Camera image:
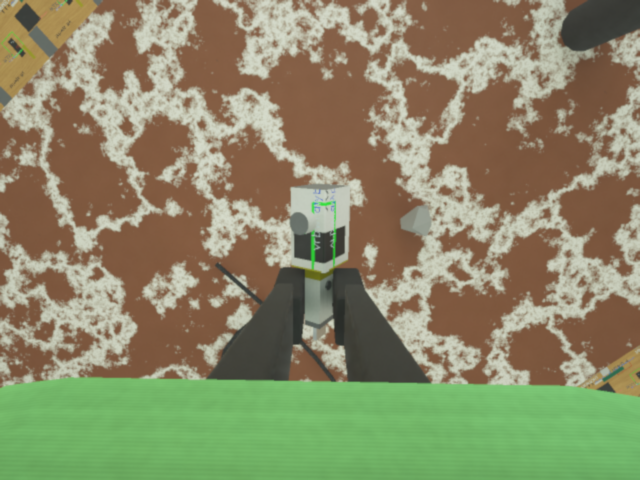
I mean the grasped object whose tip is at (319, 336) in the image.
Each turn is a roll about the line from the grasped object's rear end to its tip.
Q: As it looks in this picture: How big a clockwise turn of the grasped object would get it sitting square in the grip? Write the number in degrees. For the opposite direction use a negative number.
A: -32
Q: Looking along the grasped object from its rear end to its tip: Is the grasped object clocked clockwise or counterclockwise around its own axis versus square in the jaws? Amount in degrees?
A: Clockwise, 32°
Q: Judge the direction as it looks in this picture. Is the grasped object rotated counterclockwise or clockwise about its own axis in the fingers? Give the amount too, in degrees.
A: Clockwise, 32°
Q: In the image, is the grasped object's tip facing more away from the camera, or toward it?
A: Away
